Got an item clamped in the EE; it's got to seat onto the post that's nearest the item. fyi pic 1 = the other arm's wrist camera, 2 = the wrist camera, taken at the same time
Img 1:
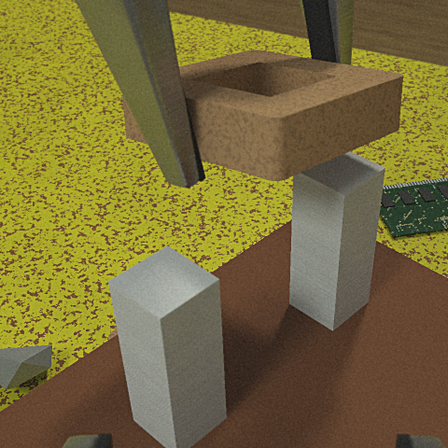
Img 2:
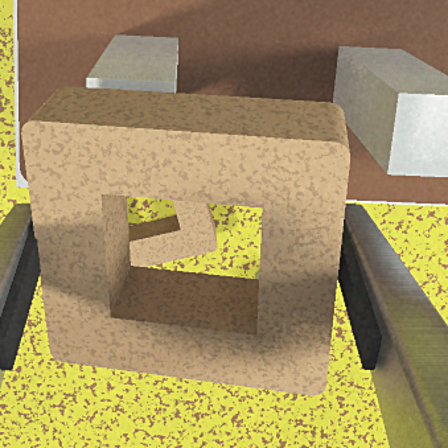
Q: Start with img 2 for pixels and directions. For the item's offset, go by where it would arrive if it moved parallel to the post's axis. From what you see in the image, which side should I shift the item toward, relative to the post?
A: The left

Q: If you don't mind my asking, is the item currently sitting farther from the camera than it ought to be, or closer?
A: farther

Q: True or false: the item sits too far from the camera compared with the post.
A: True

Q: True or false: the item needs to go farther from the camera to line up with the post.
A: False

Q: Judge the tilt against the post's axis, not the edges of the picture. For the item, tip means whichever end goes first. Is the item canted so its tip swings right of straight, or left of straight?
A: Right

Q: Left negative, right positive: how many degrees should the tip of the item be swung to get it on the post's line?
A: -9°

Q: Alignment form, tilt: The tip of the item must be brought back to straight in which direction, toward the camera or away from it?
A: The tip must be brought back 10° away from the camera.

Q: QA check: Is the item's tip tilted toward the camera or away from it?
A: The tip is tilted 10° toward the camera.

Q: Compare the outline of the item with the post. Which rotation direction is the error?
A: Counterclockwise
